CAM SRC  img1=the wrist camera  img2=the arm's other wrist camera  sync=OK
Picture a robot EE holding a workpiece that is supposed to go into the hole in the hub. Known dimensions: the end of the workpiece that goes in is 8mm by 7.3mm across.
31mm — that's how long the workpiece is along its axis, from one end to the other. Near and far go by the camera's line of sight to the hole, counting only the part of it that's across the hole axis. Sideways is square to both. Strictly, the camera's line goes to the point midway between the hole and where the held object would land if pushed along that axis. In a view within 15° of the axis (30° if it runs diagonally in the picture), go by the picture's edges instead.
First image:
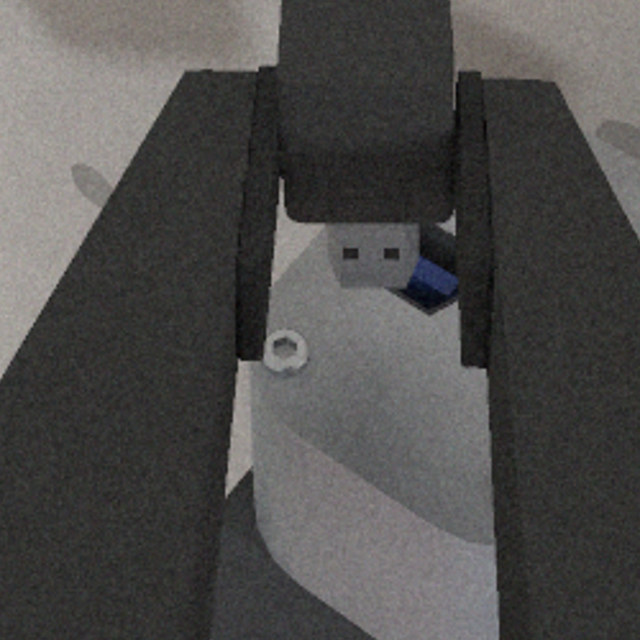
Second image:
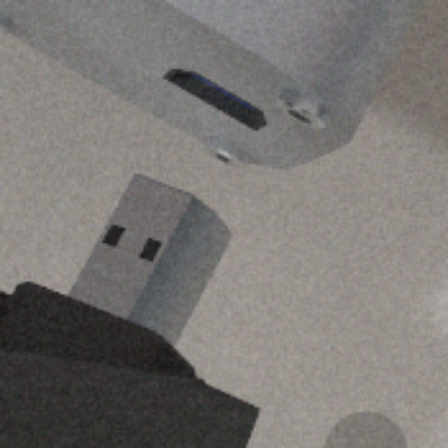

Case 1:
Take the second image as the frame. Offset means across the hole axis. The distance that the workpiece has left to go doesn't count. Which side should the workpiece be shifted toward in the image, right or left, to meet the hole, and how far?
Left, 1.3 mm

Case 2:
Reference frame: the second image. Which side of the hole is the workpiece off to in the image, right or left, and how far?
Right, 1.3 mm

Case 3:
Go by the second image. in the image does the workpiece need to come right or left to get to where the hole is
left

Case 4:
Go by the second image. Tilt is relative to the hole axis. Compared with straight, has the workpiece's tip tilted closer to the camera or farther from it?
Farther from the camera.

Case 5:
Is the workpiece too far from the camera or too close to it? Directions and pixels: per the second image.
Too close to the camera, by 8.3 mm.

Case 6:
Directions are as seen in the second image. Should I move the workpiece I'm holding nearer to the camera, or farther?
I should move it farther.
